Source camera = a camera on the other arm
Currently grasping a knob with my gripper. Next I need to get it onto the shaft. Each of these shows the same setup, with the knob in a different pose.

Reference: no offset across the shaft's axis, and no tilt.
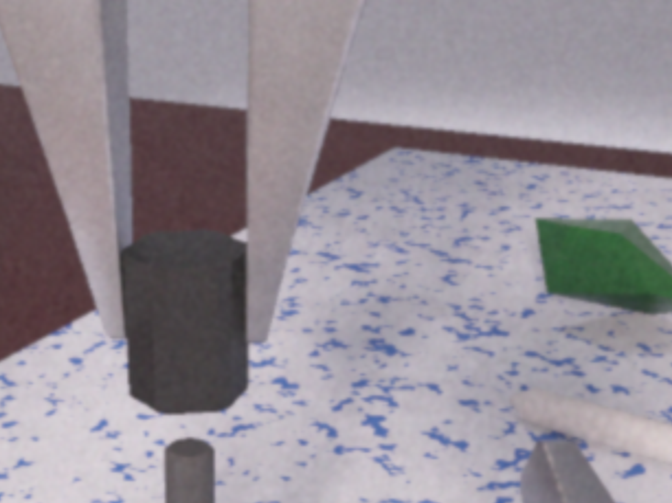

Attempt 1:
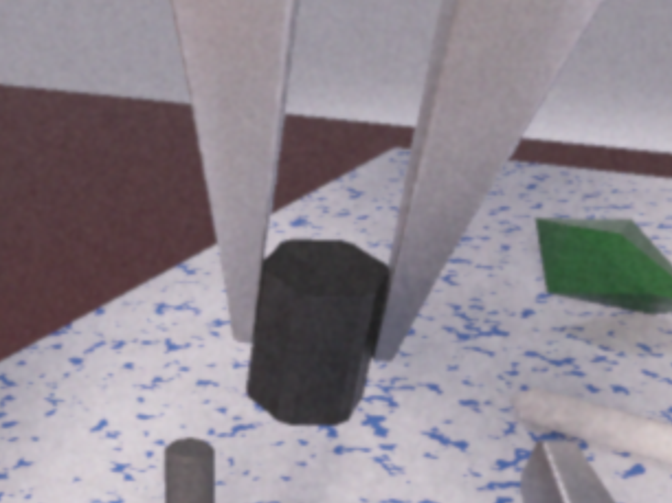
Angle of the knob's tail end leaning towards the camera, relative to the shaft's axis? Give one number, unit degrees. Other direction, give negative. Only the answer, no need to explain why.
9
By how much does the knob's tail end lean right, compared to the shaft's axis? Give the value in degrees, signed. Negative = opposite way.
6
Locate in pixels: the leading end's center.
[304, 394]
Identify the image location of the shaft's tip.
[189, 446]

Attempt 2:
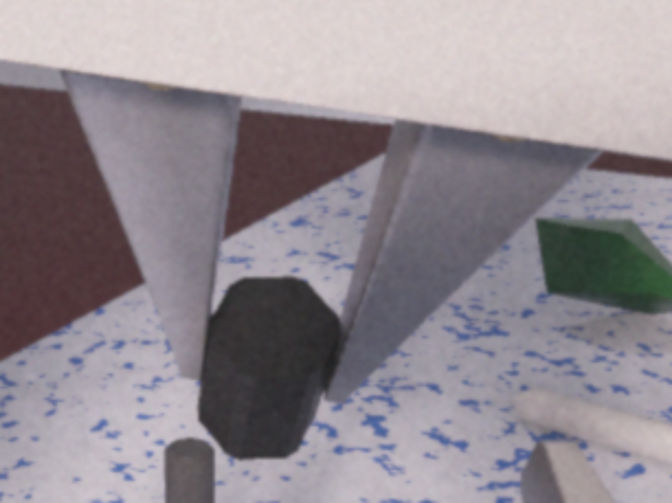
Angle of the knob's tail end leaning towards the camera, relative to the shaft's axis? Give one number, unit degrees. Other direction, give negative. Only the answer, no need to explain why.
32
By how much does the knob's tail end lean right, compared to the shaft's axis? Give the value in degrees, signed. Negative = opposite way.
5
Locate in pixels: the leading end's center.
[256, 412]
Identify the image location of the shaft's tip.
[189, 446]

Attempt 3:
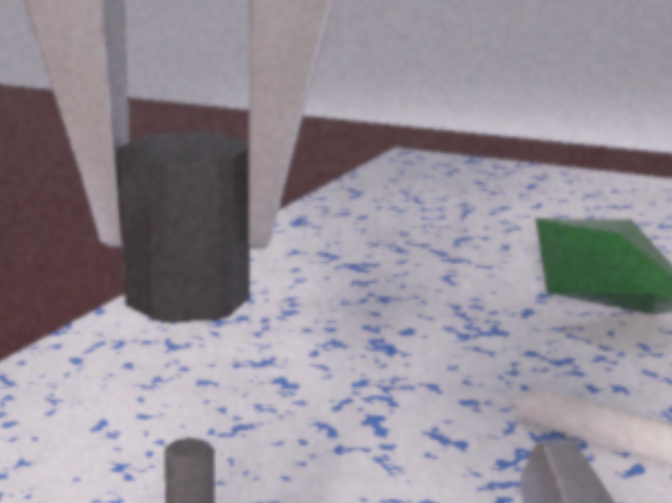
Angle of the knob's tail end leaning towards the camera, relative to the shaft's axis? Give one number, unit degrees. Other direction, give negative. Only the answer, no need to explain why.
0
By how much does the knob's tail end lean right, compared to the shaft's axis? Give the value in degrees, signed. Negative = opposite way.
0
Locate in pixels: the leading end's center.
[186, 301]
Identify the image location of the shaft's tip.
[189, 446]
